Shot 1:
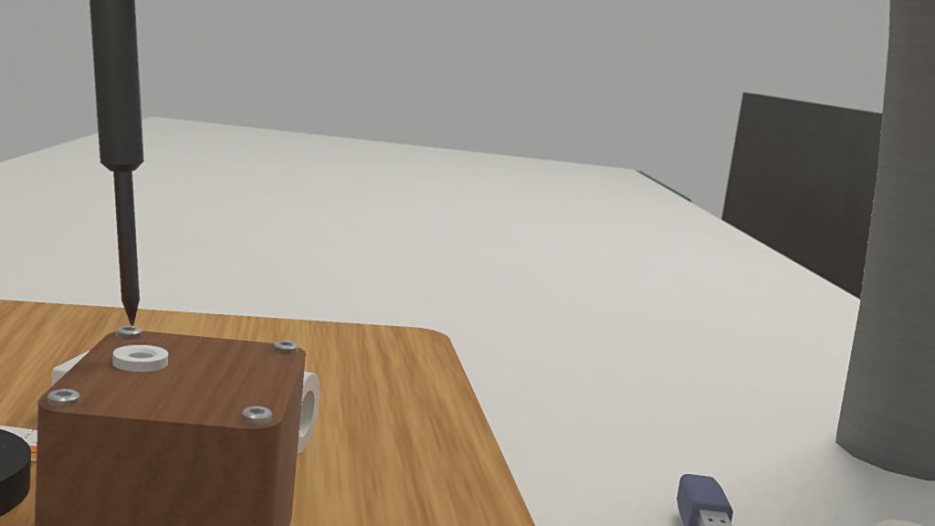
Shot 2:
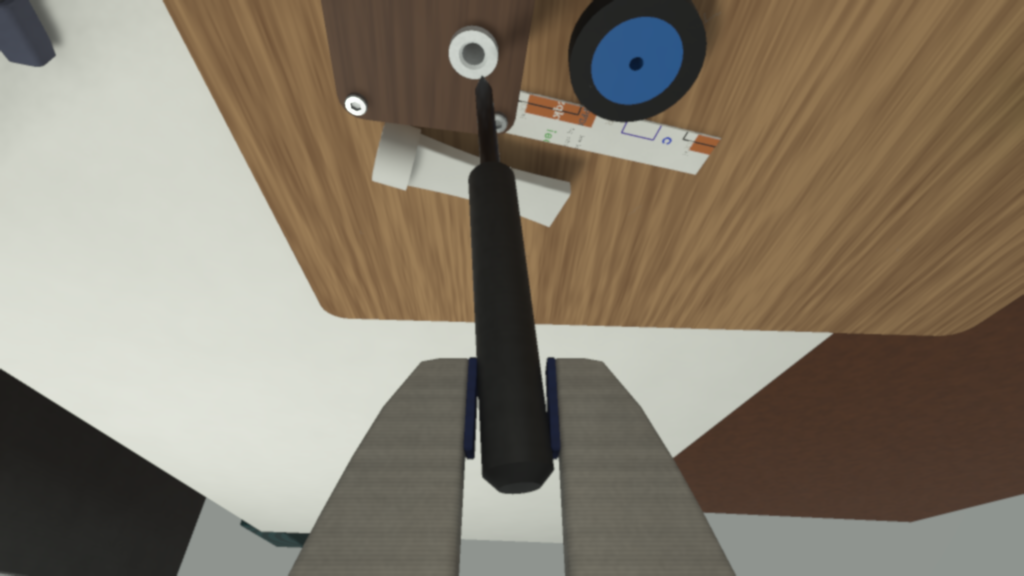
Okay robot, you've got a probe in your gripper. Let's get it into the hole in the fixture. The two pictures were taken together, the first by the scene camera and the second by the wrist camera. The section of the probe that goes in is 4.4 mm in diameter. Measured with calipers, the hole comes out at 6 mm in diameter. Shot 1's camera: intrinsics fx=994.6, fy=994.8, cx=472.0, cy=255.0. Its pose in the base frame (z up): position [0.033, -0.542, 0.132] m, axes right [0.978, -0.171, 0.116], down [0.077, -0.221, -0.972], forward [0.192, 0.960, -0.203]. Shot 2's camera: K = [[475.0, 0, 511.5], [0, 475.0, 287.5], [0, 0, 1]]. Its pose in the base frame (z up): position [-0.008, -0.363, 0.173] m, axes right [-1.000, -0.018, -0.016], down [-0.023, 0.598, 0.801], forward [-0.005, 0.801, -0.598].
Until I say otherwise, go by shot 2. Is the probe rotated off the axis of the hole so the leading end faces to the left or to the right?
Left
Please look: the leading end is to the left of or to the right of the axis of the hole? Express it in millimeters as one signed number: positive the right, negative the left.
3
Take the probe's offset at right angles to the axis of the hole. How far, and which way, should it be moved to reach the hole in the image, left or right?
3 mm left
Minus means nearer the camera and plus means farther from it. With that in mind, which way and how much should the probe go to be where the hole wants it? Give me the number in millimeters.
-2 mm
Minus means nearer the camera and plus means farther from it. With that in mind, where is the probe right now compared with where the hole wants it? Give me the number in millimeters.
+2 mm
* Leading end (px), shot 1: (132, 325)
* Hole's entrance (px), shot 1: (140, 353)
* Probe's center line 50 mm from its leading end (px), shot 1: (119, 120)
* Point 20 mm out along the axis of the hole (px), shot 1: (144, 274)
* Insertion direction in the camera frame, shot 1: [-0.12, 0.97, 0.20]
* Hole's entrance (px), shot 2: (473, 55)
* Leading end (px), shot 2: (482, 76)
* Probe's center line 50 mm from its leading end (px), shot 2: (494, 213)
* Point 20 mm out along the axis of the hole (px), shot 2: (467, 98)
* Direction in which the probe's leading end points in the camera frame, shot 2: [-0.09, -0.80, 0.59]
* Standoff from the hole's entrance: 6 mm
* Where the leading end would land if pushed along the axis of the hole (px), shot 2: (483, 64)
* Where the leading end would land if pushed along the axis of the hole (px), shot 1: (131, 349)
